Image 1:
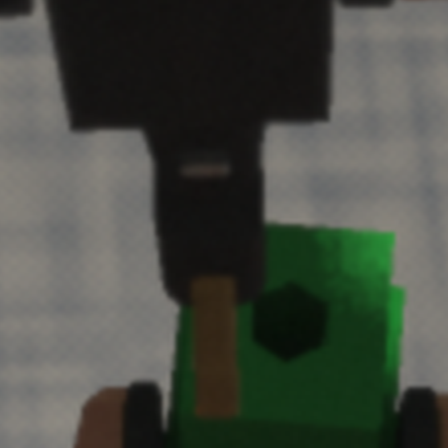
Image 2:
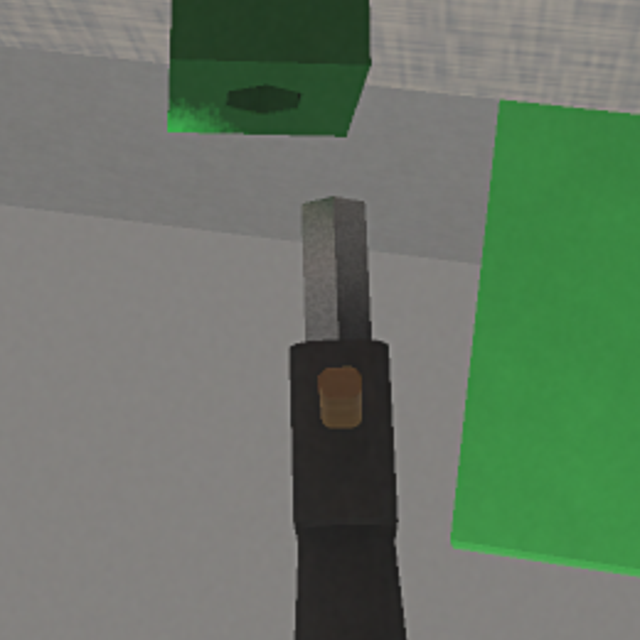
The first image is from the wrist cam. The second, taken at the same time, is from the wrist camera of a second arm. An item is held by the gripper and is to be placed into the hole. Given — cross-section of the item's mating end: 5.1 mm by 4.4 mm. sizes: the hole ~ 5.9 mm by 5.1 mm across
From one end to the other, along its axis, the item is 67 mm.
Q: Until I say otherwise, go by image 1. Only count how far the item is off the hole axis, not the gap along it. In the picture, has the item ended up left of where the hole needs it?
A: Yes

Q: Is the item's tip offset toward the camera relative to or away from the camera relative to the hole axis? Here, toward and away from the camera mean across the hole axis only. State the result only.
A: Away

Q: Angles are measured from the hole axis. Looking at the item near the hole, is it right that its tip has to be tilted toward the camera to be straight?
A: Yes

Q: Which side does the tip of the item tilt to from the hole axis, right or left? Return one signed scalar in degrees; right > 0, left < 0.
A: 1.3

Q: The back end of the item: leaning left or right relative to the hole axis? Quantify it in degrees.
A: Left, 1.3°

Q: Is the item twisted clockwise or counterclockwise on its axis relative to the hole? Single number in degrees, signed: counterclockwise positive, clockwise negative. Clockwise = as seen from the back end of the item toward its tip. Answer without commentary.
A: 6.9

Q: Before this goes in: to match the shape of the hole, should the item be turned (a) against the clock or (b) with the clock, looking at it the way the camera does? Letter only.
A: b
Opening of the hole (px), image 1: (288, 321)
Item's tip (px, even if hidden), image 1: (216, 264)
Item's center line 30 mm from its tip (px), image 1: (202, 80)
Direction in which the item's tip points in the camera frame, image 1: [0.02, 0.37, 0.93]
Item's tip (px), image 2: (333, 208)
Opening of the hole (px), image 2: (263, 100)
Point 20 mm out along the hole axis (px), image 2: (262, 380)
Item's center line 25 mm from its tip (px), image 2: (348, 581)
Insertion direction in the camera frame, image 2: [0.00, -0.92, 0.39]
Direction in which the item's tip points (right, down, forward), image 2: [-0.02, -0.90, 0.43]
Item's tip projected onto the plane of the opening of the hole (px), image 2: (332, 105)
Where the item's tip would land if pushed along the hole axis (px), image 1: (217, 307)
